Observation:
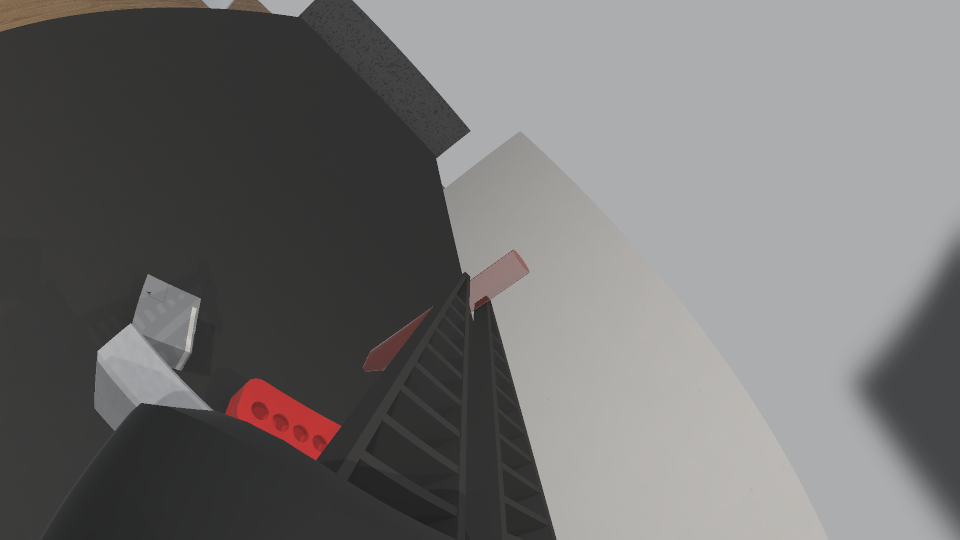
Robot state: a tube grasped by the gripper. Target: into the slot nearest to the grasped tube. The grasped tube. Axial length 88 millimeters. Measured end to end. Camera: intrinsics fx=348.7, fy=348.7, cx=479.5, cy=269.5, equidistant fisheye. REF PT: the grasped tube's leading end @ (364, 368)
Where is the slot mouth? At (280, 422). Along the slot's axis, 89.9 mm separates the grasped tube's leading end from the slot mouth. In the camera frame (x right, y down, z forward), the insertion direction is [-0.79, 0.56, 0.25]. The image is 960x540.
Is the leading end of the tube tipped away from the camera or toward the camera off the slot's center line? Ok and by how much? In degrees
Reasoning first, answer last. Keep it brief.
If it were straight, the tube would be seen about 51° from end-on
It's seen about 51° from end-on
Its rear end leans 51 - 51 = 0°
=> 0 degrees
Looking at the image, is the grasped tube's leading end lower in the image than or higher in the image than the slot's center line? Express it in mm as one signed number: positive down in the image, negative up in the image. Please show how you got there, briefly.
Leading end at (364, 368), slot at (280, 422)
Gap along the axis ≈ 89.9 mm
Pushed straight in, it lands at (278, 426)
Its miss has a component of 2.2 px down in the image
Scale that way ≈ 1.61 px/mm
Offset = 2.2 / 1.61 = 1.4 mm
=> 1.4
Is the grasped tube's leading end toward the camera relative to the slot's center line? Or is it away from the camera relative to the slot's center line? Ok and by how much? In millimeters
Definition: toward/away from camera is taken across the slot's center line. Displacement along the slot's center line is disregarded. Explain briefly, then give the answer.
Leading end at (364, 368), slot at (280, 422)
Gap along the axis ≈ 89.9 mm
Pushed straight in, it lands at (278, 426)
Its miss has a component of 4.3 px toward the camera
Scale that way ≈ 1.22 px/mm
Offset = 4.3 / 1.22 = 3.5 mm
=> Toward, 3.5 mm
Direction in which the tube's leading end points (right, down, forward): [-0.79, 0.56, 0.25]
